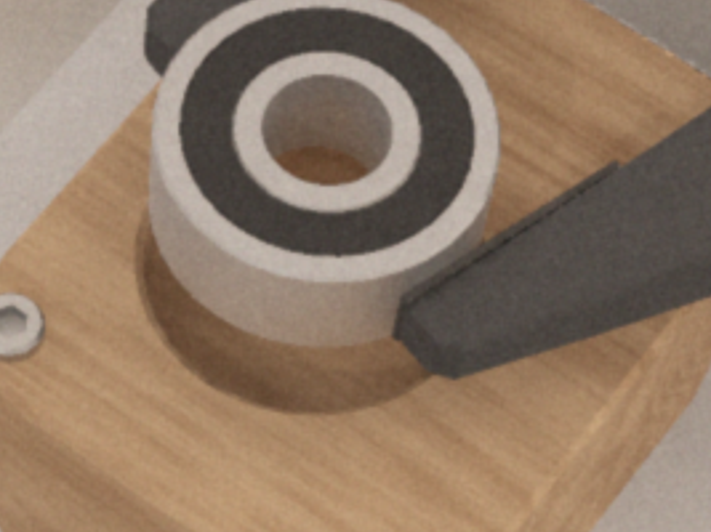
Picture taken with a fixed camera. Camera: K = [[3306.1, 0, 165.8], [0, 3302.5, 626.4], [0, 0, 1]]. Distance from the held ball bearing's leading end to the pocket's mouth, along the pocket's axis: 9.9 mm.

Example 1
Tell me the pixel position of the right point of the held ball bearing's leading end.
[484, 220]

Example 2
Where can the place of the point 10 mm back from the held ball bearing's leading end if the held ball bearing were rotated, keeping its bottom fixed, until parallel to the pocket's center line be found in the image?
[324, 136]

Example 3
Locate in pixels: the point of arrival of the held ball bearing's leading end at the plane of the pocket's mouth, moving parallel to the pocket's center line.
[310, 259]

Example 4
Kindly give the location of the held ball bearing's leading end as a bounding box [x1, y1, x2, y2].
[148, 59, 484, 347]

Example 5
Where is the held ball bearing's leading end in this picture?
[317, 200]

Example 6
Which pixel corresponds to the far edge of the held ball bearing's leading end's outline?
[332, 61]

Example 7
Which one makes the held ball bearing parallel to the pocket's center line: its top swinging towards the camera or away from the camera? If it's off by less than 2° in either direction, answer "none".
none

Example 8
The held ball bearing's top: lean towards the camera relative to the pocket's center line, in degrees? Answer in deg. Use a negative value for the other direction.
-1.0

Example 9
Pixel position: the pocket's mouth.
[310, 259]

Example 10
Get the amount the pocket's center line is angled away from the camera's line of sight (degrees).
30.6

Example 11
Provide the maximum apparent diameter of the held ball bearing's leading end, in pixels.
337

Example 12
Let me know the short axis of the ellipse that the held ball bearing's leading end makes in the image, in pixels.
284
